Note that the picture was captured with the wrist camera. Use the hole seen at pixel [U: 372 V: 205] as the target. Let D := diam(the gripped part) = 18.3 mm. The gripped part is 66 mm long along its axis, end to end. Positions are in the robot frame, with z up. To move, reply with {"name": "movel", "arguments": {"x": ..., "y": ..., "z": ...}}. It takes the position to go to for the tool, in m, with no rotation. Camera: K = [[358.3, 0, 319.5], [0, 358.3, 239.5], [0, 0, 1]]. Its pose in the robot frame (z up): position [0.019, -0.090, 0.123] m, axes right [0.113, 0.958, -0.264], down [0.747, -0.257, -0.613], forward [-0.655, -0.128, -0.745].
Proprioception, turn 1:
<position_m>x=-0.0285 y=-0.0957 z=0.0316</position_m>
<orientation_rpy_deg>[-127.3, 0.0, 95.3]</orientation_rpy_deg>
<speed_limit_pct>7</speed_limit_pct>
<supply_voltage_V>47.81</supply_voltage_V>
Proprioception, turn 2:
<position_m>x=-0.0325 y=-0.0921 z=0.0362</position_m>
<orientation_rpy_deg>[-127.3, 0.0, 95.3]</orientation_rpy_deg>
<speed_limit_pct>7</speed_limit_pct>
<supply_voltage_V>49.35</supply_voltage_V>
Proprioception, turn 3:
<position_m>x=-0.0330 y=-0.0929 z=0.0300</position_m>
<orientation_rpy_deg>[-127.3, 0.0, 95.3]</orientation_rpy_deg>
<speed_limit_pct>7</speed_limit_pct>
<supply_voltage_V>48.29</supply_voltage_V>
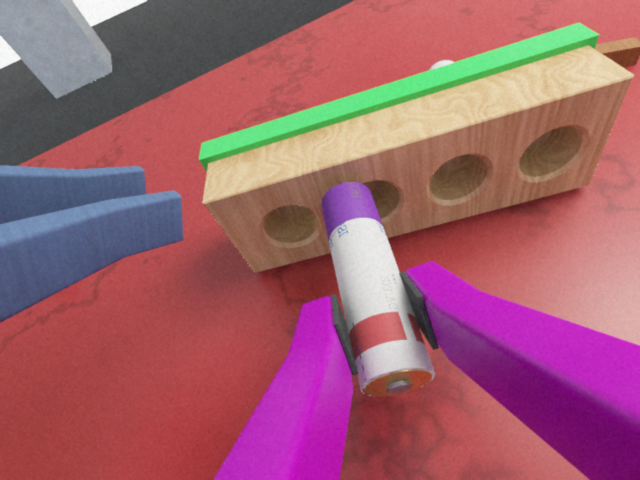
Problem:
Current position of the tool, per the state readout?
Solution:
x=-0.0330 y=-0.0929 z=0.0300
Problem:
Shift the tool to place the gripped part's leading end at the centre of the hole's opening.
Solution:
{"name": "movel", "arguments": {"x": -0.0359, "y": -0.0839, "z": 0.0214}}
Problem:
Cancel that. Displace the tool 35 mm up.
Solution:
{"name": "movel", "arguments": {"x": -0.0330, "y": -0.0929, "z": 0.0650}}
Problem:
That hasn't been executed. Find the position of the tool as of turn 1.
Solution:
x=-0.0285 y=-0.0957 z=0.0316
